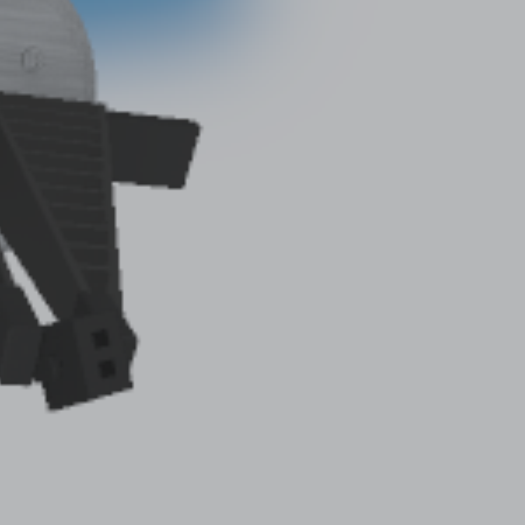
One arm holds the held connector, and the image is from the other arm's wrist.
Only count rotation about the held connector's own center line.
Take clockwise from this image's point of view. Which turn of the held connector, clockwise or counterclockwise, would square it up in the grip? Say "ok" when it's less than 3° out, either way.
clockwise

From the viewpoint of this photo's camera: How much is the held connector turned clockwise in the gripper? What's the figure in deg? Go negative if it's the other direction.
-18

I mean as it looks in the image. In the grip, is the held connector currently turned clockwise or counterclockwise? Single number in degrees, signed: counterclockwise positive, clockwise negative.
18

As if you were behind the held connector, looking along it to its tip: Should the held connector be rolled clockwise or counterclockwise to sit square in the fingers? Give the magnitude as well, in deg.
18° counterclockwise
